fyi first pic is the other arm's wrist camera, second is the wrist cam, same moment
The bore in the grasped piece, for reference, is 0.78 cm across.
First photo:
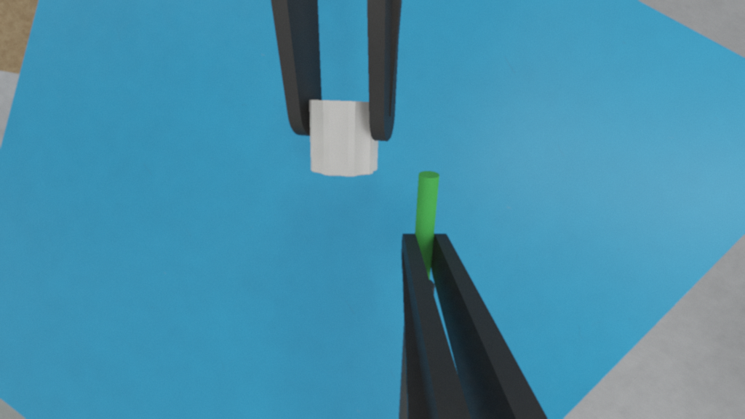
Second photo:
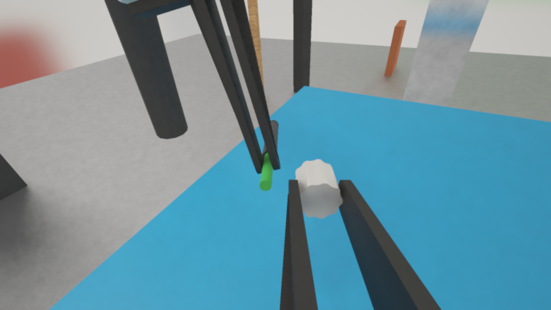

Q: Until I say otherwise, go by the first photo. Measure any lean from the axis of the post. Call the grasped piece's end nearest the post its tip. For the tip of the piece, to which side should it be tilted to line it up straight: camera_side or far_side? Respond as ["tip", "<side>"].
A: ["tip", "far_side"]

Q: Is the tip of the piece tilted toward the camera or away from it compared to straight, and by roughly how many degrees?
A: Toward the camera, 9°

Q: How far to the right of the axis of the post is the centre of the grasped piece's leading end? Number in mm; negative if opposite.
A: -30.6

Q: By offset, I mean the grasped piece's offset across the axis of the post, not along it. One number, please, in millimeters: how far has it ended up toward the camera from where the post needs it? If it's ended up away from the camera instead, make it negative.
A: +1.6 mm

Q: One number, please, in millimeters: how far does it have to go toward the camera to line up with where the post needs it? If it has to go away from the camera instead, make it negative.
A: -1.6 mm
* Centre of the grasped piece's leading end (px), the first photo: [344, 169]
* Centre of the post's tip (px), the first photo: [429, 174]
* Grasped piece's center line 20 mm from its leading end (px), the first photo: [344, 111]
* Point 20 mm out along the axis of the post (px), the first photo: [433, 118]
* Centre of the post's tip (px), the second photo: [265, 185]
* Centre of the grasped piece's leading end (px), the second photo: [314, 175]
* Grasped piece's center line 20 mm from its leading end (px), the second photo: [318, 197]
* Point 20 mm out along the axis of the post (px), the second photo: [263, 203]
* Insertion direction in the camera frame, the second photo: [0.02, -0.34, 0.94]
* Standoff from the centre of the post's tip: 1.9 mm
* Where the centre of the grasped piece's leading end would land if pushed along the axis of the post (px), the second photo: [313, 174]
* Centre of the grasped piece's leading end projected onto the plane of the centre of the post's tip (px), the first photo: [344, 174]
